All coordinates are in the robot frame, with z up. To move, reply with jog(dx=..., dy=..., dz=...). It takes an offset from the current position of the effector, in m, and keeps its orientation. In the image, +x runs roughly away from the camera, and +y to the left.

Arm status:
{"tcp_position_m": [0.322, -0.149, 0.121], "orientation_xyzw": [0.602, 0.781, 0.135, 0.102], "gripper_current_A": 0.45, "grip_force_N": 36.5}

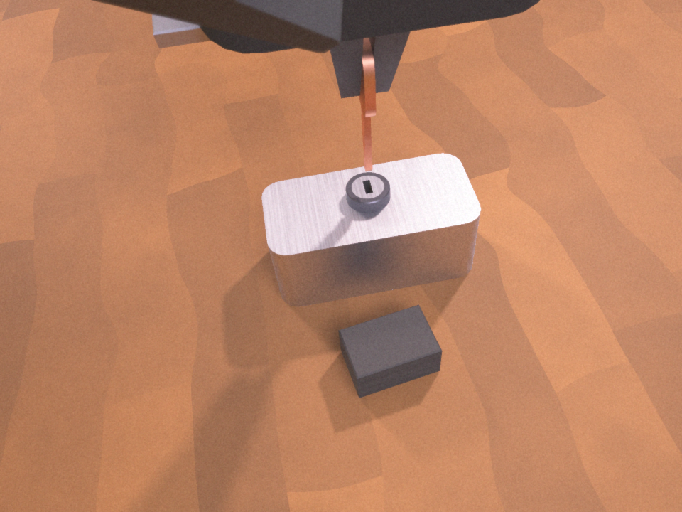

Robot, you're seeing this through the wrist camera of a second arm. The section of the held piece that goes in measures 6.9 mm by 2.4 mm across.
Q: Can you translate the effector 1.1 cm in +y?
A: jog(dx=0.000, dy=0.011, dz=0.000)

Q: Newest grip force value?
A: 36.5 N
